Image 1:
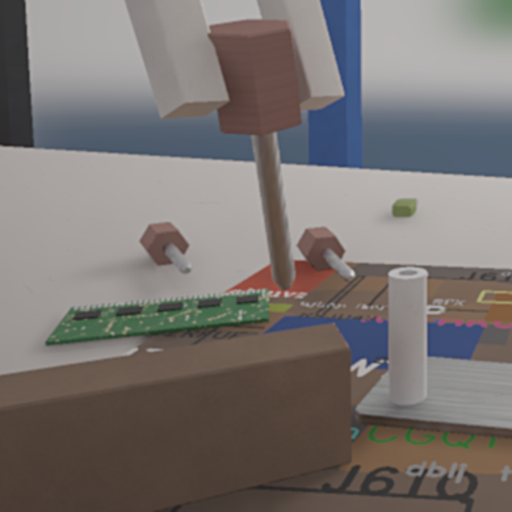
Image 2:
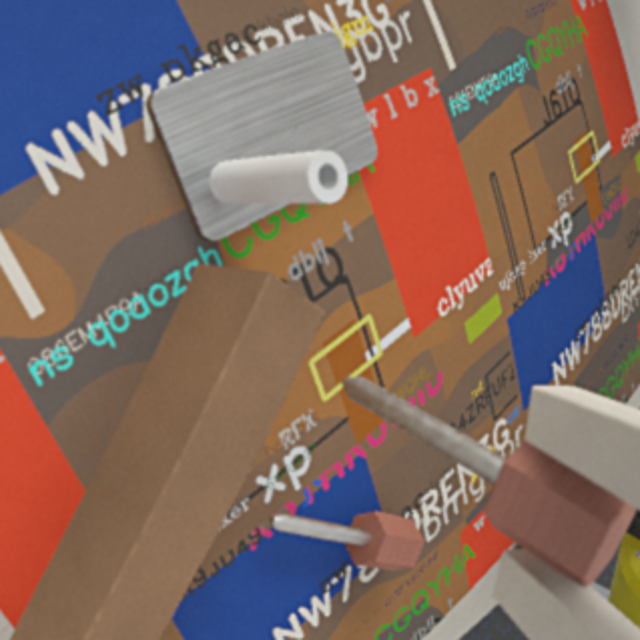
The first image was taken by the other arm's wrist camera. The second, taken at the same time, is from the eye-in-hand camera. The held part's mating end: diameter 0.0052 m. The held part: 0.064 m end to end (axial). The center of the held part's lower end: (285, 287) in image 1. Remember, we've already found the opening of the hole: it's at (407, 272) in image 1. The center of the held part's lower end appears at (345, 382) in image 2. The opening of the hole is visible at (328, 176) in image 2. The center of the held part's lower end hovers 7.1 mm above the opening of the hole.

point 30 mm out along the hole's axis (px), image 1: (408, 172)
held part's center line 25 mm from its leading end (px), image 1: (272, 194)
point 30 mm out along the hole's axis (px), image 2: (438, 173)
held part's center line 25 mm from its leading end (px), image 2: (438, 435)
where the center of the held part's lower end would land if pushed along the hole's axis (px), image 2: (324, 375)
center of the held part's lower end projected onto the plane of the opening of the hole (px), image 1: (286, 315)
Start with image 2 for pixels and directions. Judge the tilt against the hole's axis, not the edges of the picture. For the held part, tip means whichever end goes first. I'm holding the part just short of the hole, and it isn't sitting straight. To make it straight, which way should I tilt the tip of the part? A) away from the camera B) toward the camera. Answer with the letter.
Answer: A
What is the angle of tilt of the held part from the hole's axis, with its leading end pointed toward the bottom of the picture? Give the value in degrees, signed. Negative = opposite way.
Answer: -11
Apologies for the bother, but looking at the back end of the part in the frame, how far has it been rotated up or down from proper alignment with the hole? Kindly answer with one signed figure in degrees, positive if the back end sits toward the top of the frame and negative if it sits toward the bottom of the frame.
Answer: -11°
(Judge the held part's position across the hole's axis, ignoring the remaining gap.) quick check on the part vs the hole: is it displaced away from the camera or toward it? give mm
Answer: away from the camera, 5 mm
